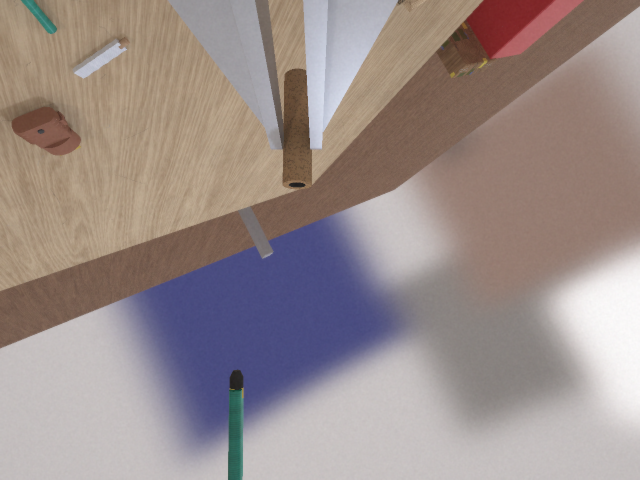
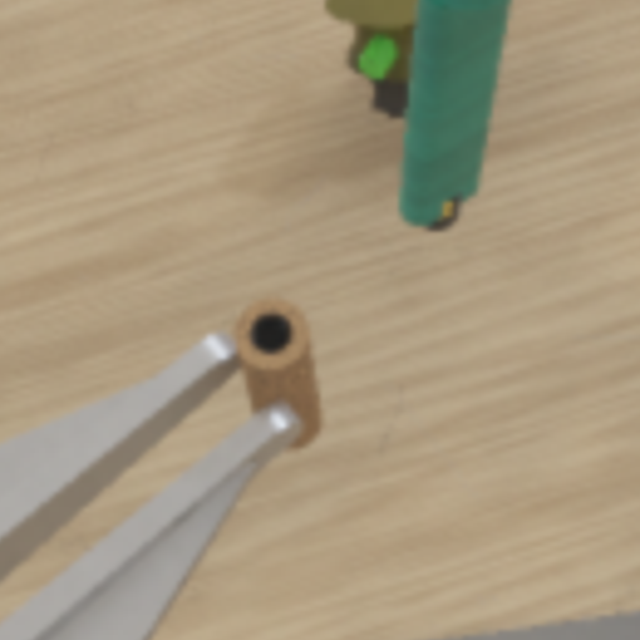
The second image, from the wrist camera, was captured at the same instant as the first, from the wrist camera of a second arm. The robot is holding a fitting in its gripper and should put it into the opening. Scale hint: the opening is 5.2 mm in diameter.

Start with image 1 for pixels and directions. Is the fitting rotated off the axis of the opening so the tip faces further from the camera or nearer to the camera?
Nearer
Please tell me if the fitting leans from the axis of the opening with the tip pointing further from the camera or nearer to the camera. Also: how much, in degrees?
Nearer, 4°
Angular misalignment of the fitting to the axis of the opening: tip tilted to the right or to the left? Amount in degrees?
Left, 1°
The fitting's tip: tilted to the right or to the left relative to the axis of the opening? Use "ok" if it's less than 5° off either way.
ok
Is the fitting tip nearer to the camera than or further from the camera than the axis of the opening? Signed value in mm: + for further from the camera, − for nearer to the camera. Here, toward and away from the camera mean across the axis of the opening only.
+12.8
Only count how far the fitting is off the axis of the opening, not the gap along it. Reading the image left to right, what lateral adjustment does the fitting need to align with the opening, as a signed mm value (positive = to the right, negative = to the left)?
+18.5 mm
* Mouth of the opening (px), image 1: [297, 185]
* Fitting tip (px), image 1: [236, 370]
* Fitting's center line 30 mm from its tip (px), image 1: [235, 465]
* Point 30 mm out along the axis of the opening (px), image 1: [296, 275]
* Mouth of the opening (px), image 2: [271, 333]
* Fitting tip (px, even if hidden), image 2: [435, 220]
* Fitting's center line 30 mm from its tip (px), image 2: [455, 75]
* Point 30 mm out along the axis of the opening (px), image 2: [254, 249]
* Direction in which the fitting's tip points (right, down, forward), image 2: [-0.13, 0.43, 0.89]
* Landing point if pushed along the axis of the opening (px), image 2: [432, 397]
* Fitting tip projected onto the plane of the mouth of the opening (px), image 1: [242, 193]
